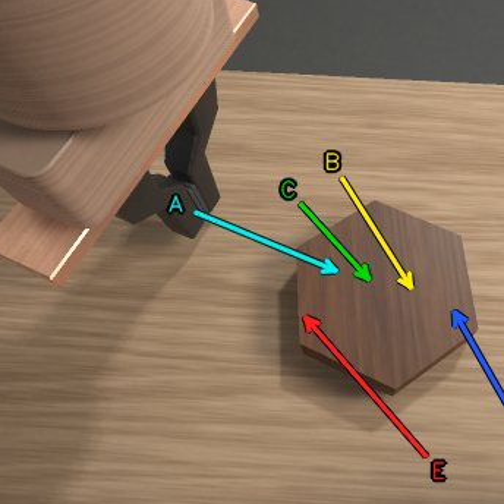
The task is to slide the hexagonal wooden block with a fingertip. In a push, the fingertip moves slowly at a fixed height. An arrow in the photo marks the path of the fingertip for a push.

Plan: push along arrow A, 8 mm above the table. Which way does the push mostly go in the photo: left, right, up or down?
right

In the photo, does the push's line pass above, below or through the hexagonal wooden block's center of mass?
Through it

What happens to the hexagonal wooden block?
It slides along with almost no turn.
